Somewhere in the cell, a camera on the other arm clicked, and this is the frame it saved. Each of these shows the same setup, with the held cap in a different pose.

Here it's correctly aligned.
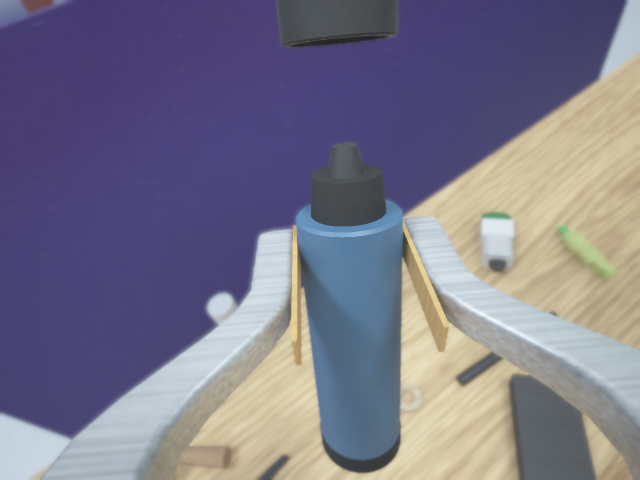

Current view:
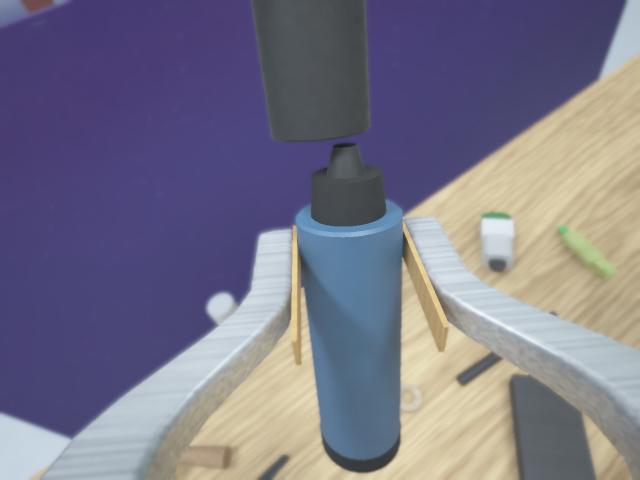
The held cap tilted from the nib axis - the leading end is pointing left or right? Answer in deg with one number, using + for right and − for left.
0.7
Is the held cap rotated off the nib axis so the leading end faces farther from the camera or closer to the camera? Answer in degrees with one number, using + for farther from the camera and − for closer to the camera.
-0.2
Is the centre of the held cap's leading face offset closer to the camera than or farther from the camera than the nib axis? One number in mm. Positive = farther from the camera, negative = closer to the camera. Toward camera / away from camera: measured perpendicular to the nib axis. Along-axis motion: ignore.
4
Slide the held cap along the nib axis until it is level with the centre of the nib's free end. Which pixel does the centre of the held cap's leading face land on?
(321, 142)

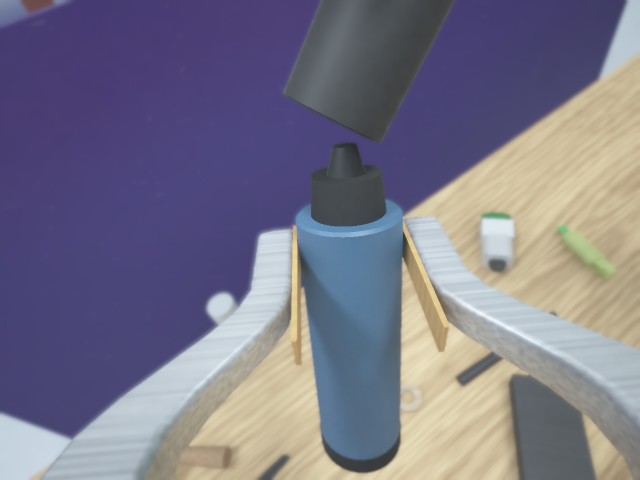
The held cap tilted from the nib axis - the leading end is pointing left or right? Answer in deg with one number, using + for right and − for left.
-30.1
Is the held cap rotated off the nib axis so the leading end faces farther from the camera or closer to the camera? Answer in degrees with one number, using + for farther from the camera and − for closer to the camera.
-6.0
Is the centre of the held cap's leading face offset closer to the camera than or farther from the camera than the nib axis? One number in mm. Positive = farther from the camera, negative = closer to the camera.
-1
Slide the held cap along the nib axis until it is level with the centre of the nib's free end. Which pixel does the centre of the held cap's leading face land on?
(334, 147)

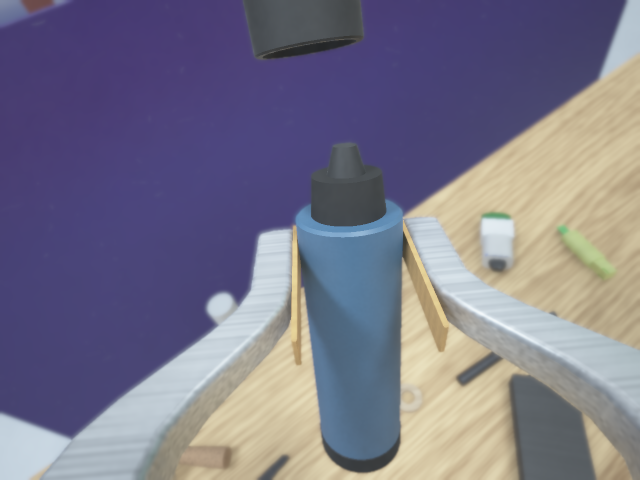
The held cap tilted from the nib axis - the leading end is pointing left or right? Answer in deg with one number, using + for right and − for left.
4.3
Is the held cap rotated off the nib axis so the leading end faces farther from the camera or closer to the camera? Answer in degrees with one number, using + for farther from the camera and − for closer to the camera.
-2.5
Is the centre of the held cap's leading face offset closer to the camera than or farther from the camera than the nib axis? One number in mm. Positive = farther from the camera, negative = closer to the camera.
3
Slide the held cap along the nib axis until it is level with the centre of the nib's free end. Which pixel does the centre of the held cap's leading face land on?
(317, 144)

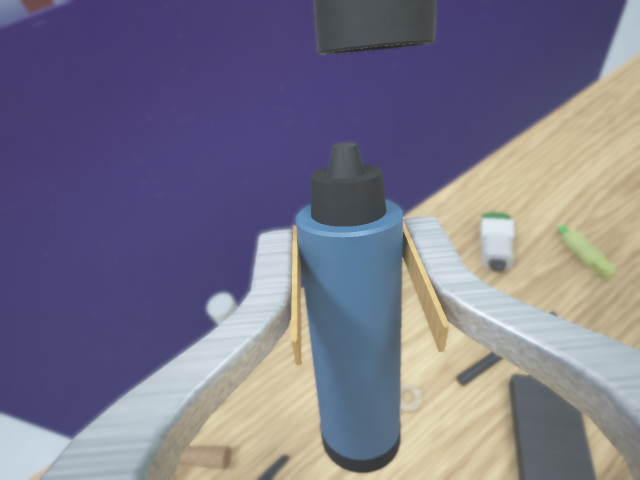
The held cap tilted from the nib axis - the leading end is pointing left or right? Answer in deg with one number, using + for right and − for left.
0.0
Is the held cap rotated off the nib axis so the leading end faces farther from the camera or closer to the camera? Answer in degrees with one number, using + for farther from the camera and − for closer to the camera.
0.0
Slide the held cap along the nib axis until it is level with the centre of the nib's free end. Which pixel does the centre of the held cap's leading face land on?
(376, 142)
